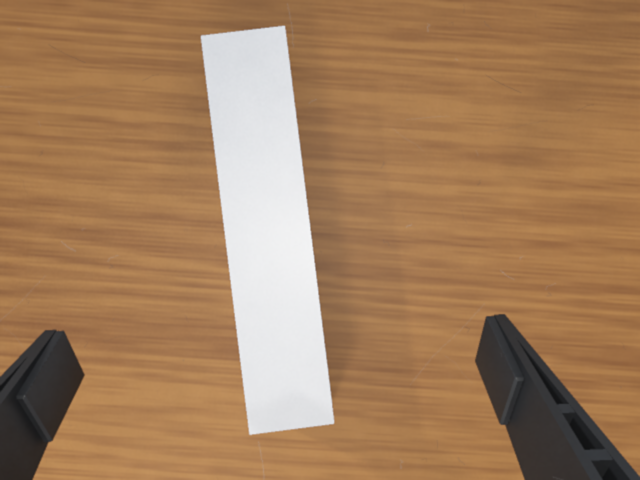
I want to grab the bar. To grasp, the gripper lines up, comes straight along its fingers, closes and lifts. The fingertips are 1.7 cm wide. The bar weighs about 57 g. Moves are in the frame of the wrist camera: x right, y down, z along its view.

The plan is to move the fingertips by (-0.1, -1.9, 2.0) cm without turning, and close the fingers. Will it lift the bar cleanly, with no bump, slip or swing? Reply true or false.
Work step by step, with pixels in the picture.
Open fingertips: (110, 273) and (454, 262)
Their height above the table: 2.6 cm
Way in: clear.
Between the pads: nothing. They close 0.4 cm short of it.
Answer: false

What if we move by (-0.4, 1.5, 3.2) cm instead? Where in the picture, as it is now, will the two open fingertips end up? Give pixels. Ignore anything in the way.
(116, 375) and (434, 363)
